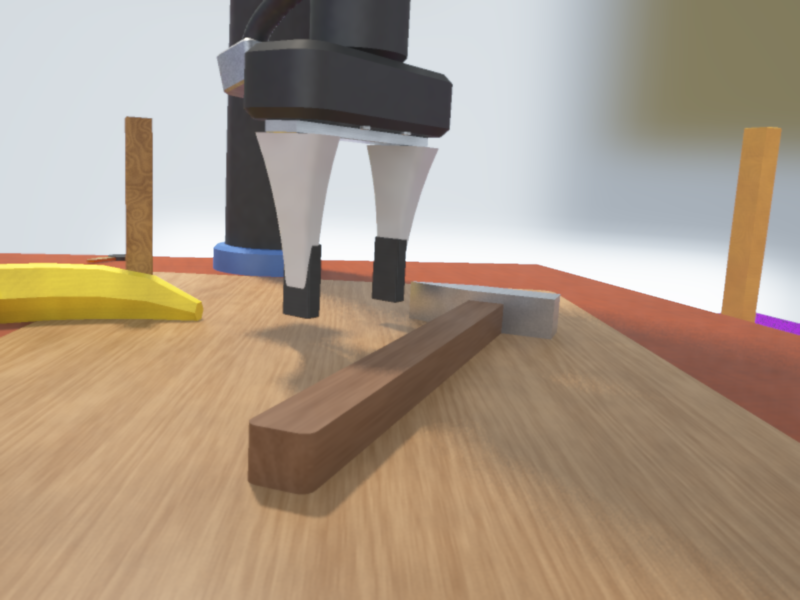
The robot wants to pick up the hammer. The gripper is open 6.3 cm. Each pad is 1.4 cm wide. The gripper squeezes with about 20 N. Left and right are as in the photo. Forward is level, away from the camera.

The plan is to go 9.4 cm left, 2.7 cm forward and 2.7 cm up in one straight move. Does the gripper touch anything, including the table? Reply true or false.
false
